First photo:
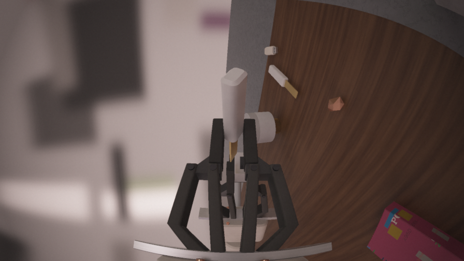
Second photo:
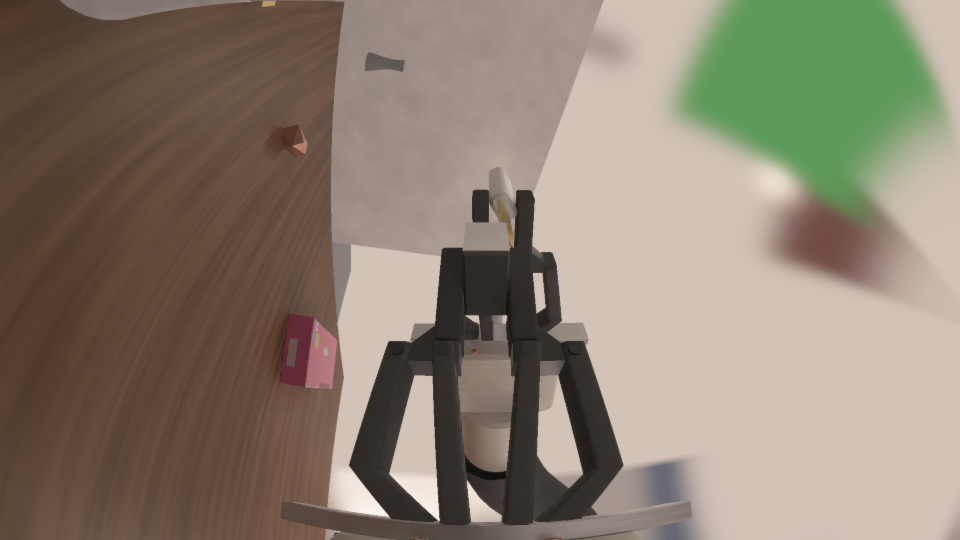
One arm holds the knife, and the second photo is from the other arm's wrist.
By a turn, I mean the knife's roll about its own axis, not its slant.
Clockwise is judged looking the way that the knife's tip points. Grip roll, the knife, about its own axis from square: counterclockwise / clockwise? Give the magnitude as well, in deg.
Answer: clockwise, 29°

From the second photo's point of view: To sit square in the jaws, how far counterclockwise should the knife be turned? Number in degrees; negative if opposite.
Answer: -29

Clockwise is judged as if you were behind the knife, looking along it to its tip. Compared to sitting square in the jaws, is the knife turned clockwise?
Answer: yes
